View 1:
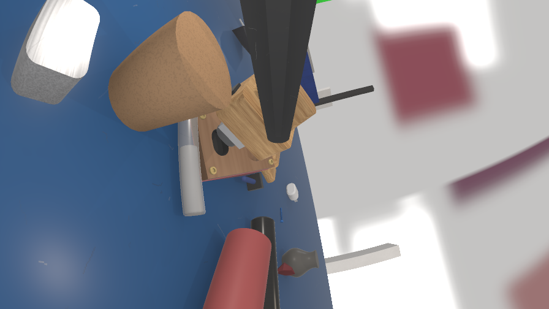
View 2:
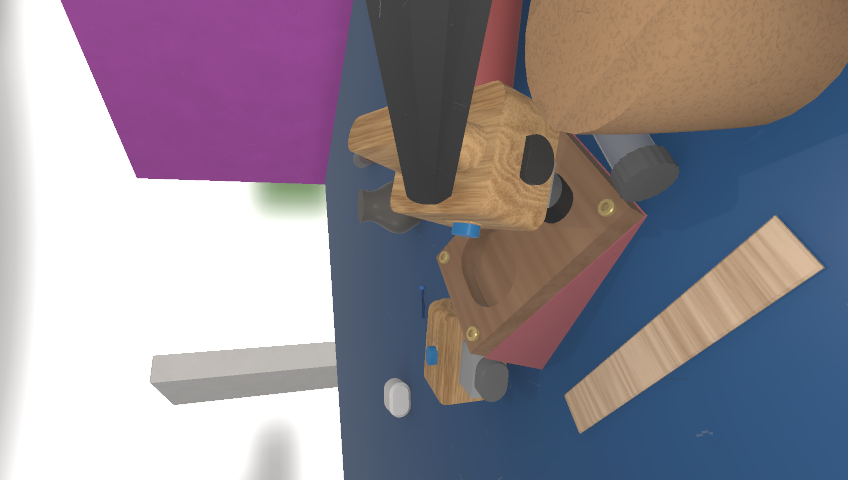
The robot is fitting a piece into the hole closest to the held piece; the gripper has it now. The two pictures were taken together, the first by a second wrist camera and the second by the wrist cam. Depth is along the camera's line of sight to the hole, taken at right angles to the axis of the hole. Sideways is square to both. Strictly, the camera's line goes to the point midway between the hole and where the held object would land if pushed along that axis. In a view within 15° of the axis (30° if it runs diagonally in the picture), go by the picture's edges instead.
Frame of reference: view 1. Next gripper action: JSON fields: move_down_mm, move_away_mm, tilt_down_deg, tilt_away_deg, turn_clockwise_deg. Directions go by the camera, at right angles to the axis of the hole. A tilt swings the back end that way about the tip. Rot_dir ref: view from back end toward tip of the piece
{"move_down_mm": 2.4, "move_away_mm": 0.2, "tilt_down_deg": 4, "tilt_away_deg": -4, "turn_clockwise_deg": 42}
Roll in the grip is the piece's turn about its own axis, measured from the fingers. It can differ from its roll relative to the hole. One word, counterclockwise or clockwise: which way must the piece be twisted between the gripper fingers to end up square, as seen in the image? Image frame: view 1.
counterclockwise
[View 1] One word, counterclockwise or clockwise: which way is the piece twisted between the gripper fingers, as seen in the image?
clockwise
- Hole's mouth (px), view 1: (220, 142)
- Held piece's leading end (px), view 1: (226, 136)
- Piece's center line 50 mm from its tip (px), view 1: (277, 106)
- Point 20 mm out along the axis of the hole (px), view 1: (236, 134)
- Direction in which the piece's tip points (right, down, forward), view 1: [-0.79, 0.33, 0.52]
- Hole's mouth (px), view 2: (551, 197)
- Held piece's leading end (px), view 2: (539, 191)
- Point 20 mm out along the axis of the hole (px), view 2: (515, 179)
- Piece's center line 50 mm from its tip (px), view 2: (431, 149)
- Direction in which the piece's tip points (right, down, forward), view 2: [0.79, 0.20, 0.58]
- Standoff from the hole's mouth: 0.0091 m
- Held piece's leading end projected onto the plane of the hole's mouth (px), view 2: (555, 199)
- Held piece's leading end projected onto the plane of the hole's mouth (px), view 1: (218, 139)
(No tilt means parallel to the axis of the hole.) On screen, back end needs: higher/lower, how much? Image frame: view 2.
Higher, 4.4°
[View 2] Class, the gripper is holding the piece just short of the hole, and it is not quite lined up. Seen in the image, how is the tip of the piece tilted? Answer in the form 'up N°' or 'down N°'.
up 4.4°
